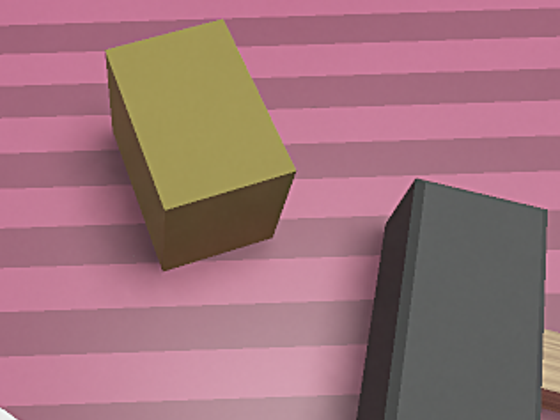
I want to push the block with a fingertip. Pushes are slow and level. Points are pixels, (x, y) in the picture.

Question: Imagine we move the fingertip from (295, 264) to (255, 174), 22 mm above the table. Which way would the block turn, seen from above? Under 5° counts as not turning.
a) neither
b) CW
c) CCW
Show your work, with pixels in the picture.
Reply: In the picture, it goes mostly up.
The center of mass is at (192, 147). Projected to the push's height, it's at (191, 157).
The push's line passes right of the center of mass.
Pushing up, right of the center of mass, turns it counterclockwise.
Answer: c
